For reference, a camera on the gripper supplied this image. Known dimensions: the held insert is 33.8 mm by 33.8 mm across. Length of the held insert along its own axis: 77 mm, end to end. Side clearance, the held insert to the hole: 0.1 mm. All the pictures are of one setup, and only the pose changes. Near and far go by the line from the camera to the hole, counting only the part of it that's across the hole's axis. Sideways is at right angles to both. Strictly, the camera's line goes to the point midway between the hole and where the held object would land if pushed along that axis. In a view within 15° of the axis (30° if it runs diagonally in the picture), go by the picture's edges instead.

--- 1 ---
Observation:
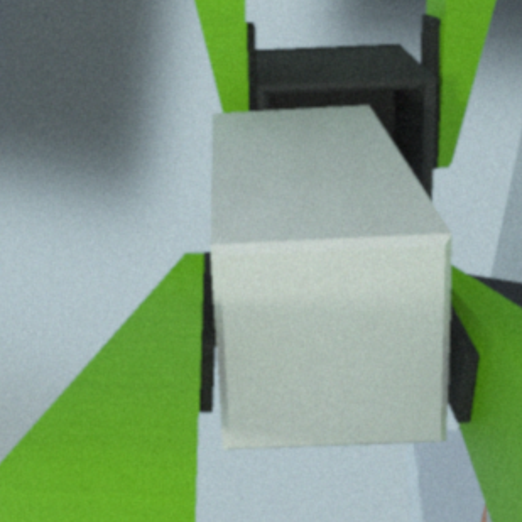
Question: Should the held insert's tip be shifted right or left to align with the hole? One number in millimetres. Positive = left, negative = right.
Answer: -12.5

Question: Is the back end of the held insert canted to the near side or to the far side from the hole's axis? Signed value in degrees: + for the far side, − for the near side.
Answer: 1

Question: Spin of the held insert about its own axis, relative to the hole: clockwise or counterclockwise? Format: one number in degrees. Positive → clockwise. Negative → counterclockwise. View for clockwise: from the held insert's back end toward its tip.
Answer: -1

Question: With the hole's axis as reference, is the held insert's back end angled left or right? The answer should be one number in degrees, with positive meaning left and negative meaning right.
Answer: 0

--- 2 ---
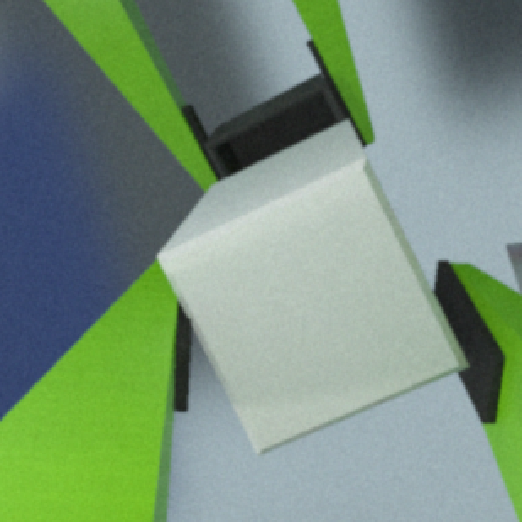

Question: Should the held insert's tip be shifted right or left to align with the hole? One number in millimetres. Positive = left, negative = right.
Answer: 3.5

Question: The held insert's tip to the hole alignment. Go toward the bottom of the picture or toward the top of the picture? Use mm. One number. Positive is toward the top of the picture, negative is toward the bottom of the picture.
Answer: 1.6

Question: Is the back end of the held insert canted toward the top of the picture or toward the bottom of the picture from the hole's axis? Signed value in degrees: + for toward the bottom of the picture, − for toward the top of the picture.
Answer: -2

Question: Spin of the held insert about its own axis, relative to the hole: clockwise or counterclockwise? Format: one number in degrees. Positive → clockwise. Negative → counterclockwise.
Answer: 1

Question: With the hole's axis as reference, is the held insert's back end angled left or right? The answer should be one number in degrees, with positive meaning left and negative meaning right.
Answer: 2

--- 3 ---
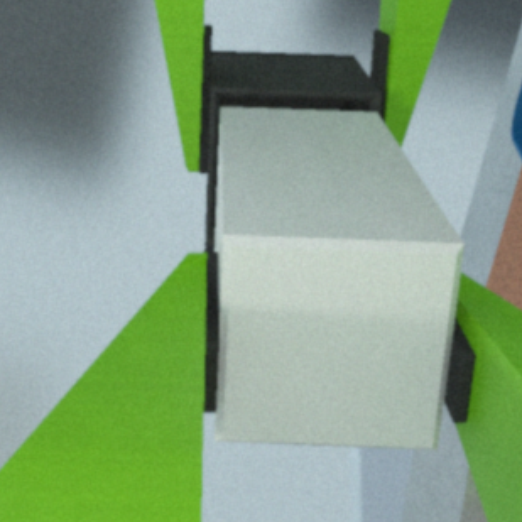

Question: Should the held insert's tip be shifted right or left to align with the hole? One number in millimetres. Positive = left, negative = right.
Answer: 0.0

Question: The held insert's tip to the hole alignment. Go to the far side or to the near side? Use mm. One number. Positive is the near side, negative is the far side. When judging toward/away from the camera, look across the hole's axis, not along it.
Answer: 0.0

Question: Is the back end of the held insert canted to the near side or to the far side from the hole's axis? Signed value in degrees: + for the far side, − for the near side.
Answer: 0

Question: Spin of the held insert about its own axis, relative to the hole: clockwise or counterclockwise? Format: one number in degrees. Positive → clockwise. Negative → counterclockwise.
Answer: 0

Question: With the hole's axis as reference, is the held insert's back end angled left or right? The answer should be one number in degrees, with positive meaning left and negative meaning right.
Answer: 0

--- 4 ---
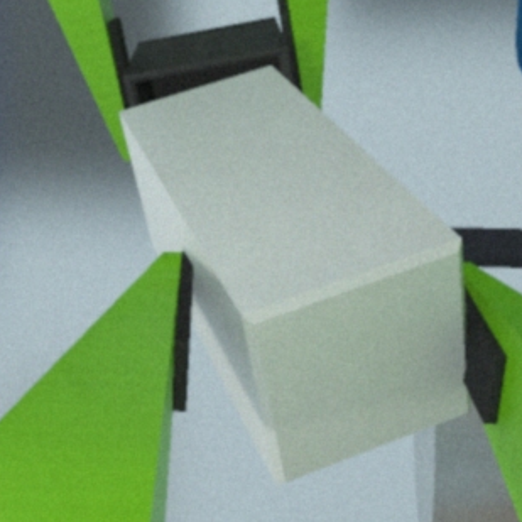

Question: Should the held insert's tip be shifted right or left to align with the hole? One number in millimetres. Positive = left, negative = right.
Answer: -2.4

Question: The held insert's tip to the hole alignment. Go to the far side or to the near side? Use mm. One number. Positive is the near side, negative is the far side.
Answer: -1.4

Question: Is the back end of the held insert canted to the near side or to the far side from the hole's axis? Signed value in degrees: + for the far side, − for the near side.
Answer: 9

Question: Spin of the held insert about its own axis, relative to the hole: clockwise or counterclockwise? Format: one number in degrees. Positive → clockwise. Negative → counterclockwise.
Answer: -1

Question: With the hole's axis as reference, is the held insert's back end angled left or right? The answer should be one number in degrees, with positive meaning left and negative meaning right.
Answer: -18

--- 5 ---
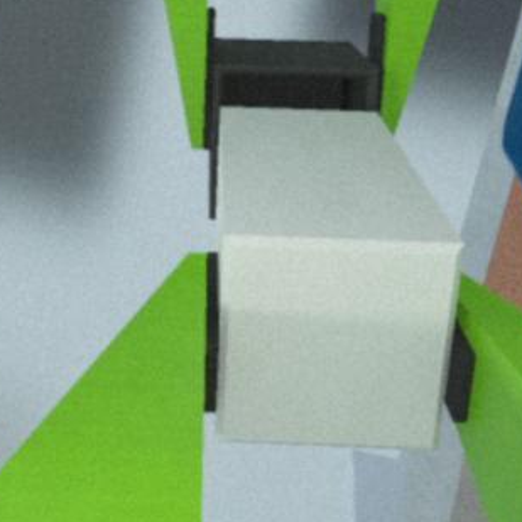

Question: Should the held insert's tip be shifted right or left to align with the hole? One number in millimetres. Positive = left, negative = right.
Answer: -2.2

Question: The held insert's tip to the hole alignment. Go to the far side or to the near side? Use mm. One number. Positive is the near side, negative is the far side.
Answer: 3.3

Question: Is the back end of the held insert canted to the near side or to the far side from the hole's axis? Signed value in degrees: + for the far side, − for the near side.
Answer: 2

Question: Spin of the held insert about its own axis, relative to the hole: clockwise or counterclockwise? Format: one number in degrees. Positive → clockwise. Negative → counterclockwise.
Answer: 0

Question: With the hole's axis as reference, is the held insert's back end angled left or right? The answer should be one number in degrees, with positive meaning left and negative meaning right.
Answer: 1

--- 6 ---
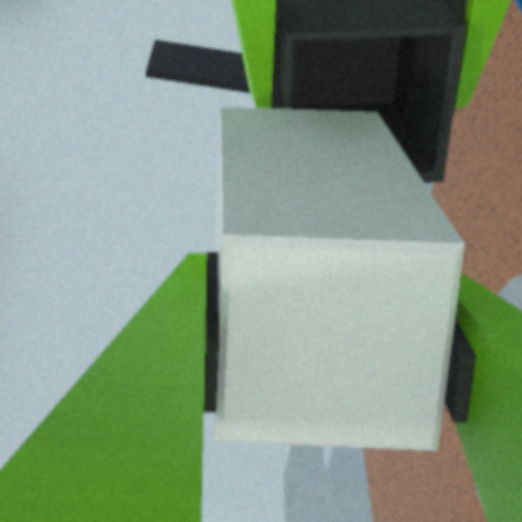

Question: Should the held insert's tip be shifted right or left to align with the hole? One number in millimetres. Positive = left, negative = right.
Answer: -21.4

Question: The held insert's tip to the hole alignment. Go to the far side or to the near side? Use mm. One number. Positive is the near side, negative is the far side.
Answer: 5.8

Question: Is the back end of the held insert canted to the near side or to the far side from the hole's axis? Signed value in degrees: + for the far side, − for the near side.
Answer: -13

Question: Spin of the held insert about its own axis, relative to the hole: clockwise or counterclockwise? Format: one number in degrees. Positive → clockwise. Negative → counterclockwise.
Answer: 3

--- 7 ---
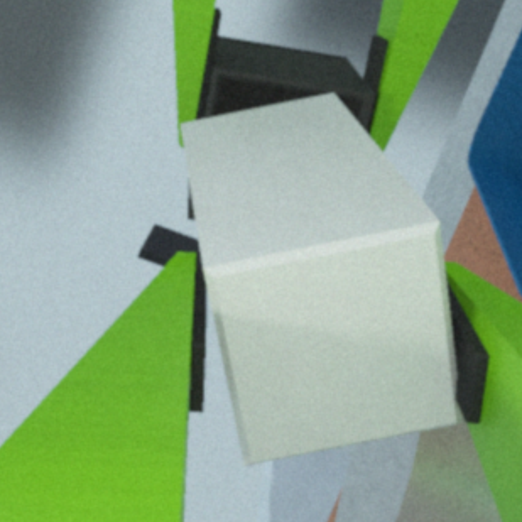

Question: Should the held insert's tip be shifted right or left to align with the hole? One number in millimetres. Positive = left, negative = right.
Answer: -3.4

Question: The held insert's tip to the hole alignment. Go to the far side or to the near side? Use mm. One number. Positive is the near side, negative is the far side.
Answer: -1.4

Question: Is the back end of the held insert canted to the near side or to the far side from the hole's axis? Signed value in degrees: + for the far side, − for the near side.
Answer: 2

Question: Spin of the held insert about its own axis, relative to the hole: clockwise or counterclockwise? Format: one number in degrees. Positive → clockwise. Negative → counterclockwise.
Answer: -20

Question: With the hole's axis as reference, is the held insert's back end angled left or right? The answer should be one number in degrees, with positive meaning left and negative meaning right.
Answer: -3

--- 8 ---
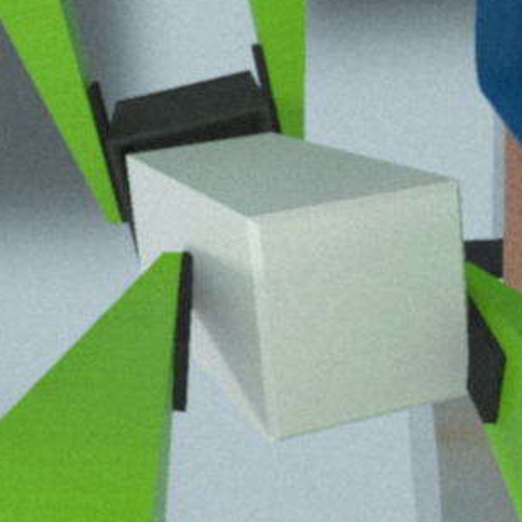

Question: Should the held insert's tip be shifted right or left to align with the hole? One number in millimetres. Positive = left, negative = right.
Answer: 0.0

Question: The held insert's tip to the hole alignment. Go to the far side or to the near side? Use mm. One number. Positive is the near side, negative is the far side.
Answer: -0.1

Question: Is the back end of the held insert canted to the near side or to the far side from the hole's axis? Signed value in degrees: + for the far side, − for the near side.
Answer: -6

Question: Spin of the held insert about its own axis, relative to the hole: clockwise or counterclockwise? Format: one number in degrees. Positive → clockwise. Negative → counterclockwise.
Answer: 8

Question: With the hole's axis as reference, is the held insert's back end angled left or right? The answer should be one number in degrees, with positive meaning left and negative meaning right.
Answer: -16
